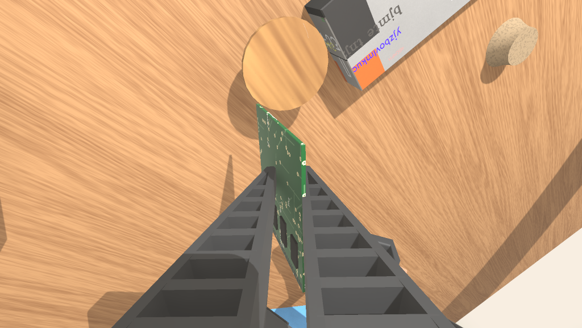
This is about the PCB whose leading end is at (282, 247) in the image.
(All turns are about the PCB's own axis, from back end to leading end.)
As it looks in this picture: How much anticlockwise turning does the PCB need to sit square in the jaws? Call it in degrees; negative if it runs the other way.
-21
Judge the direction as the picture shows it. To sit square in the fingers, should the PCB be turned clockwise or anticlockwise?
clockwise
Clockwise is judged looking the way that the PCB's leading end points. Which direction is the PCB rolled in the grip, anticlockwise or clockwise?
anticlockwise
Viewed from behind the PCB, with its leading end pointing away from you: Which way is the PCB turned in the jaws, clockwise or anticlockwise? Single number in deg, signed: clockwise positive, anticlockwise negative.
-21
